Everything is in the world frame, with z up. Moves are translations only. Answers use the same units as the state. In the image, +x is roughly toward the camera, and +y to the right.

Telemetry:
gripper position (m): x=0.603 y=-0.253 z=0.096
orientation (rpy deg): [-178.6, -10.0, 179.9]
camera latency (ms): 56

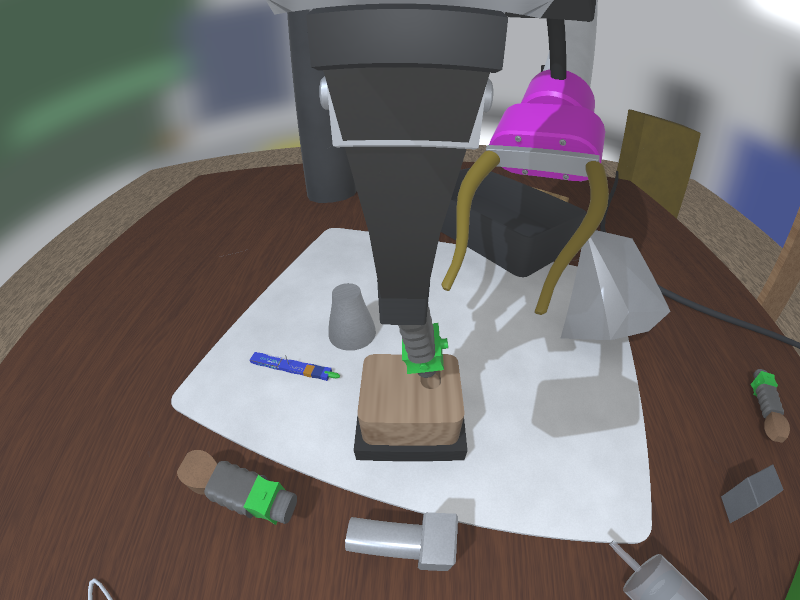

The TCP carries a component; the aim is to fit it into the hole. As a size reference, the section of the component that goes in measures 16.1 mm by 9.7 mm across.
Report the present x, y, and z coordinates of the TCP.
x=0.603 y=-0.253 z=0.096
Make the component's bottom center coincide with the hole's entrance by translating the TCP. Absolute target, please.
x=0.602 y=-0.251 z=0.086
